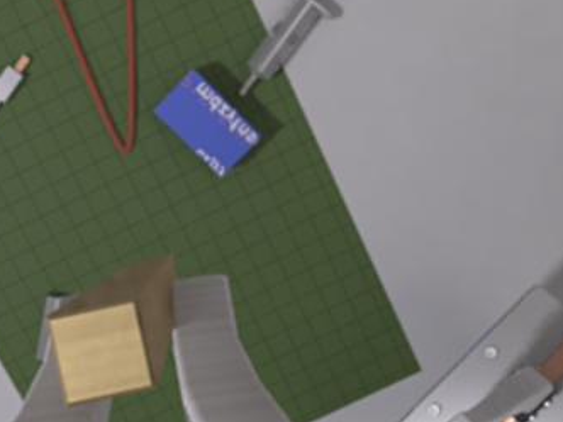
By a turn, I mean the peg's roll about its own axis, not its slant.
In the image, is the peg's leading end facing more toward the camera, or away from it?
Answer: Away
